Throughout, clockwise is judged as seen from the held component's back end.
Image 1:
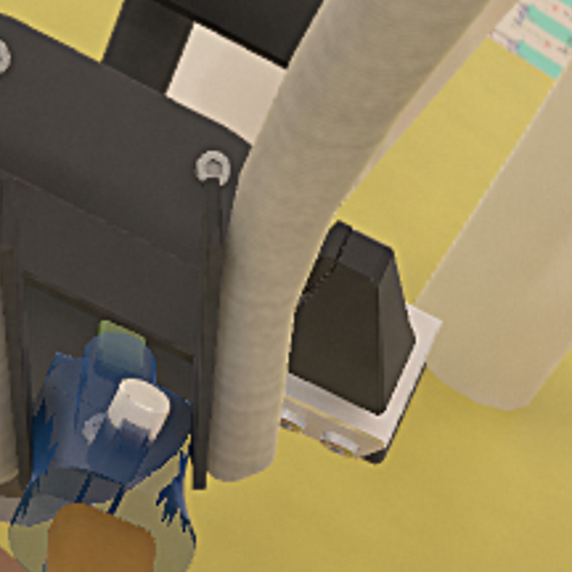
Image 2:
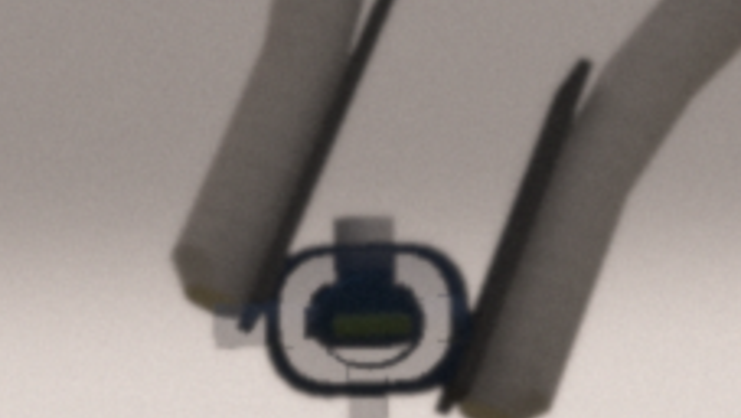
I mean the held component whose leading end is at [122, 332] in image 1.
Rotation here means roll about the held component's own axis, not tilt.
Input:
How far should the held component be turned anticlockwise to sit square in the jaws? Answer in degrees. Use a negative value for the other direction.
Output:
25

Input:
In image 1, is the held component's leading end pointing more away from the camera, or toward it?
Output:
away

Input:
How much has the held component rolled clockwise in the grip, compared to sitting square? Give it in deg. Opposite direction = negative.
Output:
25

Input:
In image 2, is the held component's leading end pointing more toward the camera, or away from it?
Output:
toward
